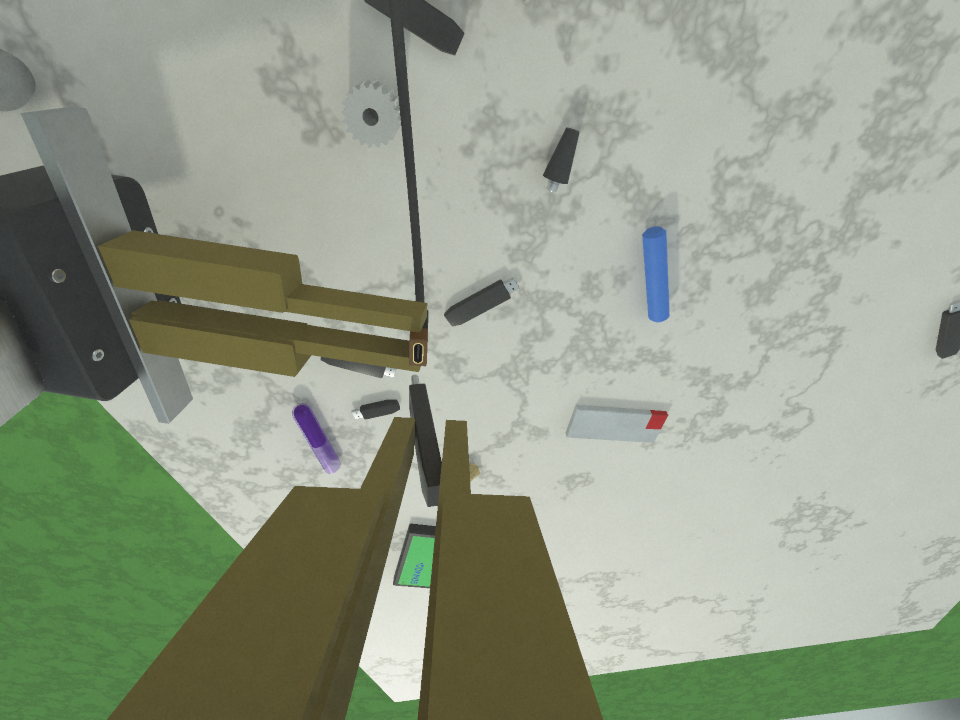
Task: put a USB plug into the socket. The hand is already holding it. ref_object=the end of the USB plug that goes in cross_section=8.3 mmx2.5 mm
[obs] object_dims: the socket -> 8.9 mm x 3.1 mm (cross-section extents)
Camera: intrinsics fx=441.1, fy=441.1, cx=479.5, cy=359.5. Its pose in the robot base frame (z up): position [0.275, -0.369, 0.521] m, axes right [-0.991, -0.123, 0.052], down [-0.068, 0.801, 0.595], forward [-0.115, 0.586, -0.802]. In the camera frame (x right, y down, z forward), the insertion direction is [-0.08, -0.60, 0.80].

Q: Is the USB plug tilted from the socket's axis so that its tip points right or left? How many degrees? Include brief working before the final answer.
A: Tip at [414, 383]
30 mm back along its center line: [426, 447]
If it were straight, that would be at [410, 447]
The difference has a component of 15.4 px right
At about 3.37 px/mm, that's 15.4 / 3.37 = 4.6 mm
Its rear end leans asin(4.6 / 30) = 9° that way, so its tip points left
Final answer: left, 9°
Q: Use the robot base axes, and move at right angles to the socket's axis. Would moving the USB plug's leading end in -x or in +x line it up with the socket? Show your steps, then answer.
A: Move right ≈ 0.6 mm, along [-1.00, 0.01, -0.03]
Move away from the camera ≈ -1.2 mm, along [0.01, 1.00, 0.00]
x: 0.6 × -1.0 + -1.2 × 0.01 = -0.6 mm
Final answer: -x
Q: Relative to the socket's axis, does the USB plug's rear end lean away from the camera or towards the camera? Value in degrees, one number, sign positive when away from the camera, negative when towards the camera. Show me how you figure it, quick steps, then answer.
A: If it were straight, the USB plug would be seen about 40° from end-on
It's seen about 41° from end-on
Its rear end leans 41 - 40 = 1° away from the camera, so its tip points towards the camera
Final answer: 1
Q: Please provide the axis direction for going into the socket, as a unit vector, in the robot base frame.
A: [0.03, 0.00, -1.00]
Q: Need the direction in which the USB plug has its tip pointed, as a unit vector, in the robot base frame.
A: [0.18, -0.01, -0.98]
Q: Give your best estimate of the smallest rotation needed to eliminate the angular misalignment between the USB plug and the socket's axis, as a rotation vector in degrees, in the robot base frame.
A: [1, 9, 0]
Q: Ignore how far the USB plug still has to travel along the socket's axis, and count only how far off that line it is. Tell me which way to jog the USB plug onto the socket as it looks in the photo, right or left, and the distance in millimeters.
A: Right, 0.6 millimeters
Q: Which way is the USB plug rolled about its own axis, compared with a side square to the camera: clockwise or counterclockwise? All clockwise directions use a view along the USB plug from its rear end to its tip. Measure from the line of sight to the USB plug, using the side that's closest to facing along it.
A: clockwise
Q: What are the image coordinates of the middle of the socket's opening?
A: [418, 353]
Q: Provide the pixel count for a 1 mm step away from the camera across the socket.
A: 2.1
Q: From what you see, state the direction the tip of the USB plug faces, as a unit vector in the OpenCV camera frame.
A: [-0.23, -0.61, 0.76]
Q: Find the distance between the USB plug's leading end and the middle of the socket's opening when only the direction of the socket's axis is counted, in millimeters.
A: 16.3 mm
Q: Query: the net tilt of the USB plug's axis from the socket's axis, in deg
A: 9°
